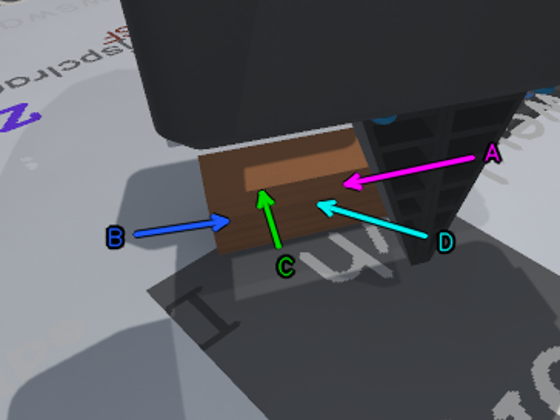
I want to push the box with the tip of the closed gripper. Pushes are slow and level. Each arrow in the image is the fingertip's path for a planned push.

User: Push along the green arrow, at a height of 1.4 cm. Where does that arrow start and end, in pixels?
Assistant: From (278, 246) to (262, 192)

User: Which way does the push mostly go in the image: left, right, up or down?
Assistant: up

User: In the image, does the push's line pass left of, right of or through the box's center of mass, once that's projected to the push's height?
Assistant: Left of it

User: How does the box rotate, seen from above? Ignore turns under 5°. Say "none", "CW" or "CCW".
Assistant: CW
